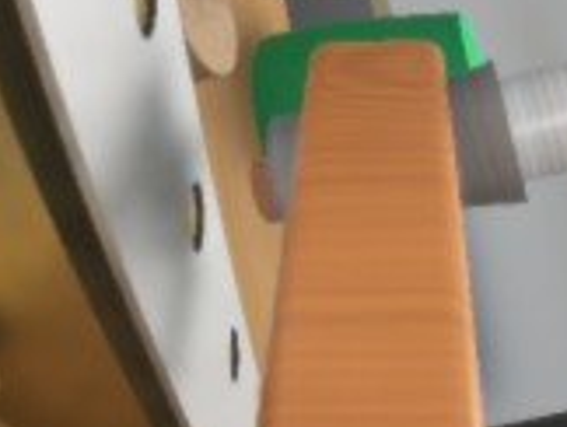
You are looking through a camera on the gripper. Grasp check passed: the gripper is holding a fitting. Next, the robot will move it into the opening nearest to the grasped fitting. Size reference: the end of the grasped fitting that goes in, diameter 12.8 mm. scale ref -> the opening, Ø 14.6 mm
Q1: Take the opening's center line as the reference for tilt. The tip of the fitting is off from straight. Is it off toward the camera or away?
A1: away
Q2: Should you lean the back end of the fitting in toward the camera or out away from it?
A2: away
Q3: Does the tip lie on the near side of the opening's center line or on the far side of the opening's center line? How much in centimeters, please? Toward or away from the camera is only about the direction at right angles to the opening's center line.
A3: Unclear from this view: somewhere between 1.20 cm to the near side and 0.30 cm to the far side. A closer look or another angle would help.
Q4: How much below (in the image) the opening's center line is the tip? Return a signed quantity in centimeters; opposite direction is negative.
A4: -0.47
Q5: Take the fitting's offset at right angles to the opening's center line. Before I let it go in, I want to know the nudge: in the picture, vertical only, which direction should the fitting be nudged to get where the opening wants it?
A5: Down
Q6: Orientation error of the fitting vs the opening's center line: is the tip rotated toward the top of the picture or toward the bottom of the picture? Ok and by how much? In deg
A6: down, 12°
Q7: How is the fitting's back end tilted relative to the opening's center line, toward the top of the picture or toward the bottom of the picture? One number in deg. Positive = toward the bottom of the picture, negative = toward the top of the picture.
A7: -12
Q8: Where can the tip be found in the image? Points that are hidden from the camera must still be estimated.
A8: (262, 192)
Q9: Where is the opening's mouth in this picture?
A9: (197, 217)
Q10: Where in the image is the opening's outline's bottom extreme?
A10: (198, 254)
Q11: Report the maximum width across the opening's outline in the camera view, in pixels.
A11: 74 px
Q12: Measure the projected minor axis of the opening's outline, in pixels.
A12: 15 px
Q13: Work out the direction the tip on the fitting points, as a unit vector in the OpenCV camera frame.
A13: [-0.96, 0.24, 0.15]
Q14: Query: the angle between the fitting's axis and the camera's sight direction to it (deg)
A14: 72°
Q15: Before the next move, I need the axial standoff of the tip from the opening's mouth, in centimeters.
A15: 1.32 cm
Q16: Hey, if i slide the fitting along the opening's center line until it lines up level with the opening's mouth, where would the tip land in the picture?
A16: (195, 193)
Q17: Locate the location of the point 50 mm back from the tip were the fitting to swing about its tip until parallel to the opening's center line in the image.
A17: (520, 187)
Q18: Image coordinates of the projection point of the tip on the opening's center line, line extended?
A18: (263, 216)
